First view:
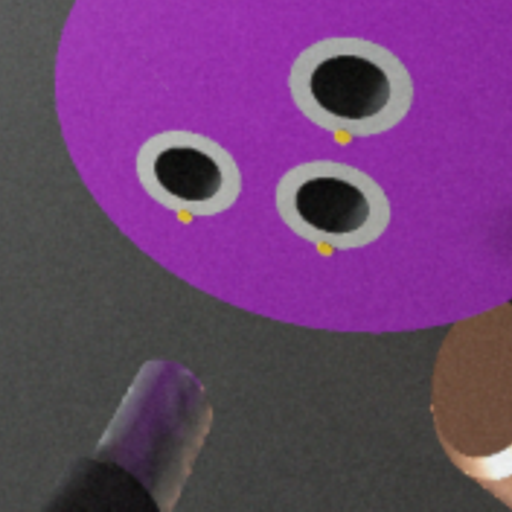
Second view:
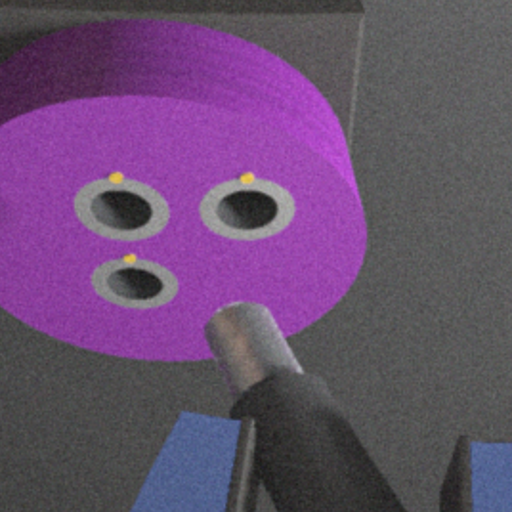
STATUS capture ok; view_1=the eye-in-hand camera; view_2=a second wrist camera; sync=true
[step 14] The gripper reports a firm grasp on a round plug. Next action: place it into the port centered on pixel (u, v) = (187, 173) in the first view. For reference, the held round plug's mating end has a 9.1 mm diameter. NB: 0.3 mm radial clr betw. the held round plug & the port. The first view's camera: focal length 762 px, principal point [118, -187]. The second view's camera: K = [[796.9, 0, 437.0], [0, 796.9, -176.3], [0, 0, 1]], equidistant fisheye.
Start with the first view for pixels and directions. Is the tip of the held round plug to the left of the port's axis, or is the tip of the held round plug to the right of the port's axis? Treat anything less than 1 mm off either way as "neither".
right
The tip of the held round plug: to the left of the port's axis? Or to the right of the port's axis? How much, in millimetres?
4.3 mm right
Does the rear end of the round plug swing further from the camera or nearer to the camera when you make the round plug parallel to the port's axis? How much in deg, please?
2° nearer
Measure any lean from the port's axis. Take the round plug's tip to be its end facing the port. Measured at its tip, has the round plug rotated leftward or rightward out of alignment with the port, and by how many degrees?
Rightward, 17°
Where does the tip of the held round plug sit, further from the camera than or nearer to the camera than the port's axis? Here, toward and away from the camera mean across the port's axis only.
further
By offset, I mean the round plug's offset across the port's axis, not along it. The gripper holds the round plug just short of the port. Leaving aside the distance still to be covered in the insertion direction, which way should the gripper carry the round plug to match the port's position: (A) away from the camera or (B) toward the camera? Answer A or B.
B
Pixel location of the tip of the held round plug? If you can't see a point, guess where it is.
[181, 384]
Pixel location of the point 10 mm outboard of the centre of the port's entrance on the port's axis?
[174, 233]
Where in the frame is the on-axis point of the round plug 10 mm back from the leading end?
[136, 471]
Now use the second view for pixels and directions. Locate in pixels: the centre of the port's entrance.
[247, 210]
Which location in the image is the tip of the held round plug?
[233, 316]
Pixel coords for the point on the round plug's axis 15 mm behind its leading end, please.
[280, 408]
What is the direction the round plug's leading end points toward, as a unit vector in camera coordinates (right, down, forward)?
[-0.52, -0.35, 0.78]
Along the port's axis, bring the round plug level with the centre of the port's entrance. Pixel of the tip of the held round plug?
[221, 185]
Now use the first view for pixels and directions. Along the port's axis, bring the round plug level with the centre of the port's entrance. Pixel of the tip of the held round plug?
[212, 211]
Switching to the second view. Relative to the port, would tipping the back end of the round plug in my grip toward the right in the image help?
No
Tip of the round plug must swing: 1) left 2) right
2
